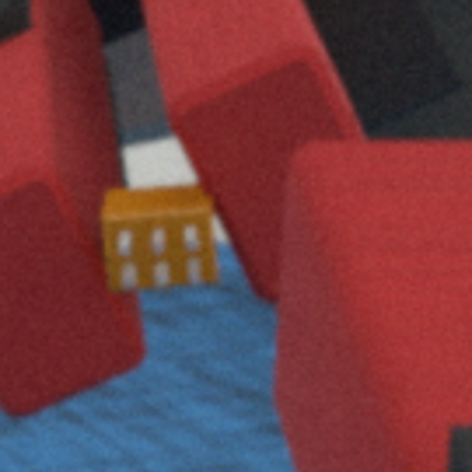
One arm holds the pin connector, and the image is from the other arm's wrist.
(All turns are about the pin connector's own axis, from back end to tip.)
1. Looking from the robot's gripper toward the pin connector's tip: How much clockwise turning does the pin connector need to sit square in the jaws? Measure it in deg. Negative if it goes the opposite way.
+19.9

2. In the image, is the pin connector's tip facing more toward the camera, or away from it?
Toward

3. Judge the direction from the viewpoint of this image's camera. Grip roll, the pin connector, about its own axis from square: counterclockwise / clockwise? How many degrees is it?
Clockwise, 19.9 degrees

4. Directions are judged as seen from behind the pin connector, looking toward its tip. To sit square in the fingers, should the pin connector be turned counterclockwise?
No

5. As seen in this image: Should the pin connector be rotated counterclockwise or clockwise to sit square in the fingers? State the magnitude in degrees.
Counterclockwise, 19.9 degrees
